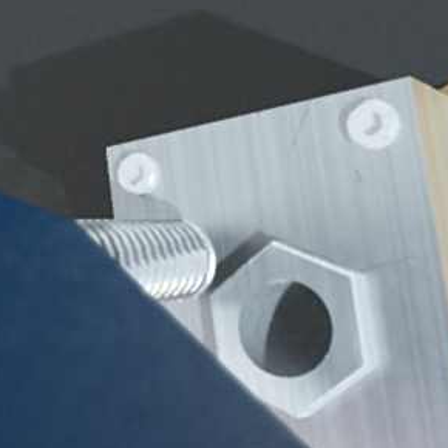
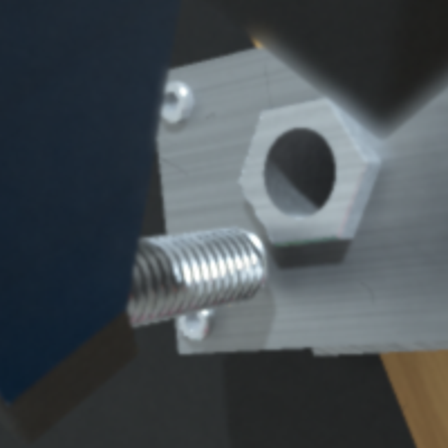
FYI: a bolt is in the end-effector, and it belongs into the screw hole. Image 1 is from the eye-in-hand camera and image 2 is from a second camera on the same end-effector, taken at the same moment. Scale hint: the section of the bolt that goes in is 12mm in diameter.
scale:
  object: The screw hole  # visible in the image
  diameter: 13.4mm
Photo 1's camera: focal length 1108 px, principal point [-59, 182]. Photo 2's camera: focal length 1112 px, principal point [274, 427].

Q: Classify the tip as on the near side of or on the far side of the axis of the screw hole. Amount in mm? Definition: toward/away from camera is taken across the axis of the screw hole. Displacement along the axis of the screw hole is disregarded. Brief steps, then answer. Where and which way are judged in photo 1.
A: Photo 1: tip at [180, 259], screw hole at [284, 328]
Photo 2: tip at [238, 265], screw hole at [299, 173]
Let g be the gap along the axis, d the offset away from photo 1's camera, and s the offset downward in photo 1
s ≈ -9.3 mm
In photo 1 it looks 13.5 mm out along the axis: 0.38 g + 0.92 d + 0.07 s = 13.5
In photo 2 it looks 8.8 mm out along the axis: 0.57 g - 0.02 d - 0.82 s = 8.8
Solving: g = 2.6 mm, d = 14.3 mm
So: Far side, 14.3 mm

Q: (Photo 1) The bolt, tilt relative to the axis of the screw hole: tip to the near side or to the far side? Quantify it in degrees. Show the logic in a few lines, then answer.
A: If it were straight, the bolt would be seen about 28° from end-on
It's seen about 31° from end-on
Its back end leans 31 - 28 = 3° to the far side, so its tip points to the near side
So: Near side, 3°

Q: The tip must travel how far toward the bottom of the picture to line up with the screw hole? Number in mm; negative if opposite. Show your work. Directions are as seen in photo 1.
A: Tip at [180, 259], screw hole at [284, 328]
Gap along the axis ≈ 2.7 mm
Pushed straight in, it lands at [189, 260]
Its miss has a component of 66.1 px toward the top of the picture
Scale that way ≈ 7.12 px/mm
Offset = 66.1 / 7.12 = 9.3 mm
So: 9.3

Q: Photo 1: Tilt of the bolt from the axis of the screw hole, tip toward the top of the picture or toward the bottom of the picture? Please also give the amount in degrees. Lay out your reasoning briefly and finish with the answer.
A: Tip at [180, 259]
10 mm back along its center line: [142, 262]
If it were straight, that would be at [146, 257]
The difference has a component of 4.8 px toward the bottom of the picture
At about 7.31 px/mm, that's 4.8 / 7.31 = 0.7 mm
Its back end leans asin(0.7 / 10) = 4° that way, so its tip points toward the top of the picture
So: Up, 4°
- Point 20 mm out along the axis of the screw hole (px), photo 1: [218, 330]
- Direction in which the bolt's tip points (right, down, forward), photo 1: [0.68, 0.02, 0.73]
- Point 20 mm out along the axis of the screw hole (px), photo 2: [215, 169]
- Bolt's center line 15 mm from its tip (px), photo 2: [180, 274]
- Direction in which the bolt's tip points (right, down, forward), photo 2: [0.54, -0.22, 0.82]
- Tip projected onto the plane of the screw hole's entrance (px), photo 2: [248, 264]
